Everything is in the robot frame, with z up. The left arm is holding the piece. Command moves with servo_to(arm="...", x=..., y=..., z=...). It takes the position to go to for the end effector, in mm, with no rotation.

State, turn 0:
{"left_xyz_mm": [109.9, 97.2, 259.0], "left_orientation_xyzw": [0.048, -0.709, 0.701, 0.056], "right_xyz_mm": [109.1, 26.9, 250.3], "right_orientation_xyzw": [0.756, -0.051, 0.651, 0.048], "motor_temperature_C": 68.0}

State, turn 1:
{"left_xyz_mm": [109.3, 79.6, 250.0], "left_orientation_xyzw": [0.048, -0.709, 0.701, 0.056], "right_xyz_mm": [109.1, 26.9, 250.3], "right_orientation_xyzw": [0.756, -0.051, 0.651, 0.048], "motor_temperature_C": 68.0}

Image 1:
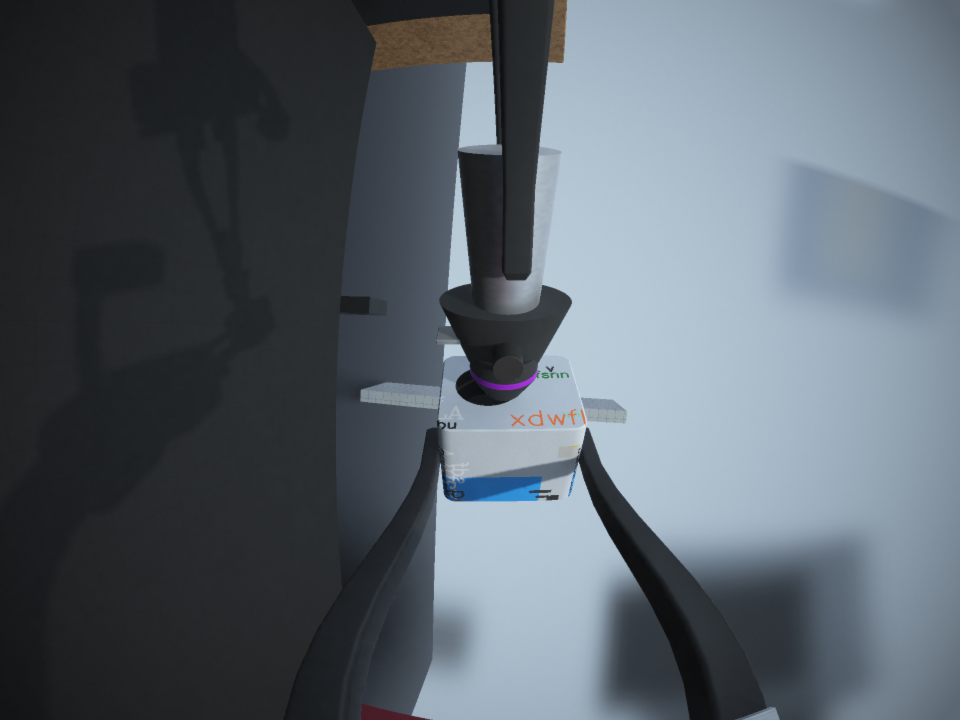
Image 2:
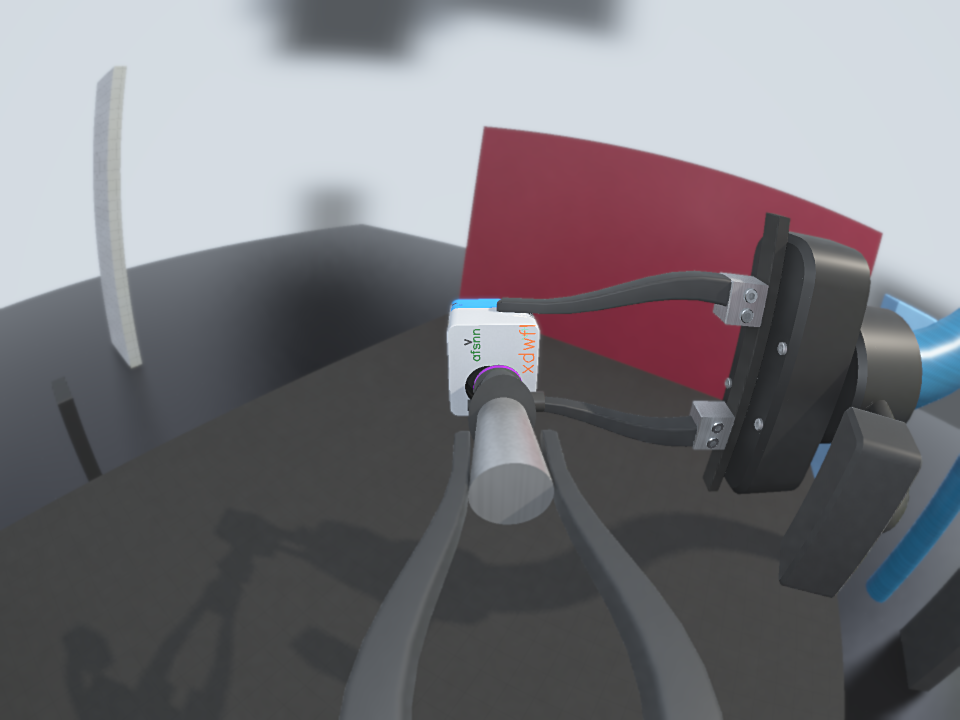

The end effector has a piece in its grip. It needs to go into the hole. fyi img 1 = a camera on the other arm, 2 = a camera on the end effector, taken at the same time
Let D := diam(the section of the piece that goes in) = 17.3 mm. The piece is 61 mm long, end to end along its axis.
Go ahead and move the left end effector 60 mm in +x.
servo_to(arm="left", x=169.3, y=79.6, z=250.0)
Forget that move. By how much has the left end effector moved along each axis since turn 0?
[-0.6, -17.6, -9.0]
